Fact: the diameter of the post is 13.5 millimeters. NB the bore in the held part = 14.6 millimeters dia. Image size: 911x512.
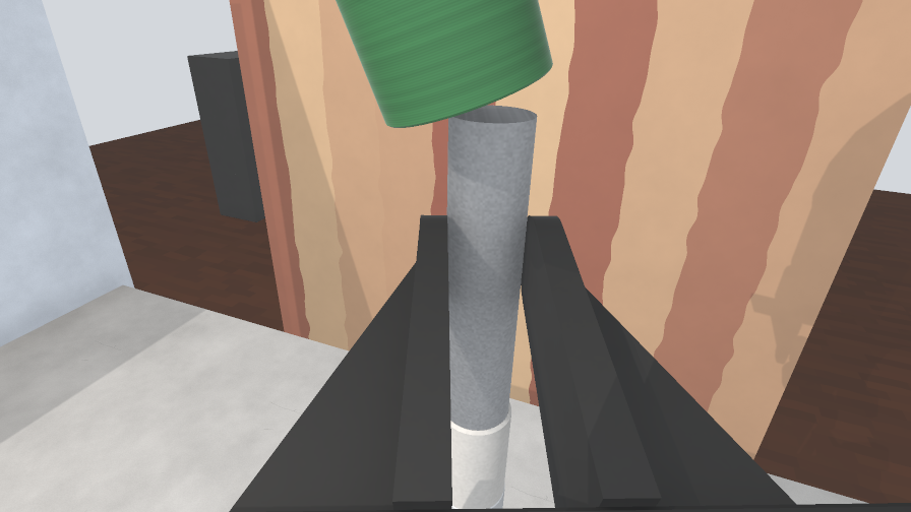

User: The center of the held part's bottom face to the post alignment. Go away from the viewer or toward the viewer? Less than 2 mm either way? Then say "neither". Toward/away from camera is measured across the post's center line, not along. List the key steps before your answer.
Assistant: Leading end at (467, 94), post at (492, 113)
Gap along the axis ≈ 4.1 mm
Pushed straight on, it lands at (466, 124)
Its miss has a component of 12.2 px toward the viewer
Scale that way ≈ 1.46 px/mm
Offset = 12.2 / 1.46 = 8.4 mm
So: away
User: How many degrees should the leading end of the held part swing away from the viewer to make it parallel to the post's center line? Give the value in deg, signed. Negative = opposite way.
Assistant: -1
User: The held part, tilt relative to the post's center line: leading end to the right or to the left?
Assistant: right
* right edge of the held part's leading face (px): (552, 64)
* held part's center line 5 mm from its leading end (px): (455, 56)
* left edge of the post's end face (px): (448, 112)
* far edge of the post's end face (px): (492, 105)
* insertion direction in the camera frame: [-0.02, 0.89, 0.46]
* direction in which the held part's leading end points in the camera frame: [0.33, 0.84, 0.44]
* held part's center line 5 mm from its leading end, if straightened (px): (468, 54)
